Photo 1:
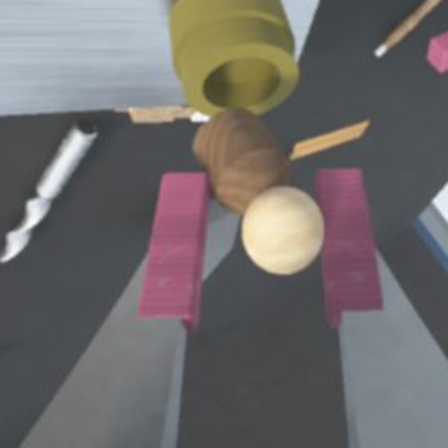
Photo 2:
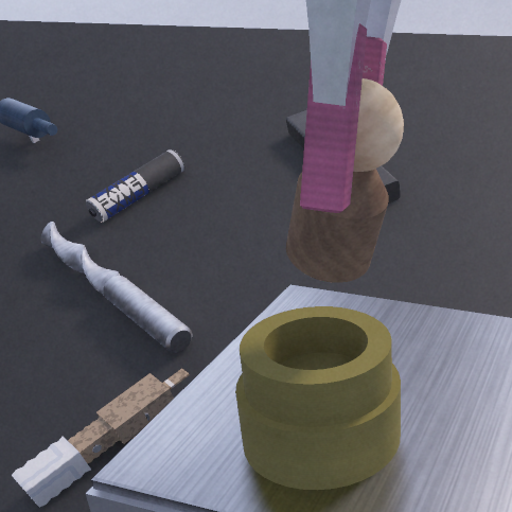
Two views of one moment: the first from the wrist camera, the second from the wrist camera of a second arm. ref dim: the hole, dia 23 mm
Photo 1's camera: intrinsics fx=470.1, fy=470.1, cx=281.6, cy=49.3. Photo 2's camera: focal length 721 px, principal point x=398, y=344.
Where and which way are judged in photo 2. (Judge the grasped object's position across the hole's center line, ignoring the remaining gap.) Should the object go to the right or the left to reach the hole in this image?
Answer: The left

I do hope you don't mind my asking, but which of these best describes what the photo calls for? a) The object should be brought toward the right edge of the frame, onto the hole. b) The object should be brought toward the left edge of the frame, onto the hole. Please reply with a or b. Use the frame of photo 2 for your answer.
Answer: b

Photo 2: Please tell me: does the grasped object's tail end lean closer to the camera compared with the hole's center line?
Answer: yes

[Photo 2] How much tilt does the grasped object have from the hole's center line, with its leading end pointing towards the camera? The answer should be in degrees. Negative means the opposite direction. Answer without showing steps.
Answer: -17

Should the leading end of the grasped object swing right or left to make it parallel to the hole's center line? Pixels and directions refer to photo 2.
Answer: right

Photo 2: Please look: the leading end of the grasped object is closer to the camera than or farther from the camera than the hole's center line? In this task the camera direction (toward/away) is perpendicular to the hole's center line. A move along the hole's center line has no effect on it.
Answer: farther

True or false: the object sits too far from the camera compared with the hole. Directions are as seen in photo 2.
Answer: True
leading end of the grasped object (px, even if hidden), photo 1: x=227, y=137
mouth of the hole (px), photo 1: x=242, y=84
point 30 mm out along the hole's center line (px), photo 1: x=264, y=178
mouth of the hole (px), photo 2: x=316, y=341
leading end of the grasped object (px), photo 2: x=328, y=254
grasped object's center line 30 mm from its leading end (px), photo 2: x=357, y=133
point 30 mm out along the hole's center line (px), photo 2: x=307, y=212
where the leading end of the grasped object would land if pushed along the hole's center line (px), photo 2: x=332, y=327
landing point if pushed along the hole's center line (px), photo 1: x=217, y=83

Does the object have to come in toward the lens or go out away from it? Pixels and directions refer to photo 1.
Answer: out

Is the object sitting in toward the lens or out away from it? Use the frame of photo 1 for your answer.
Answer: in
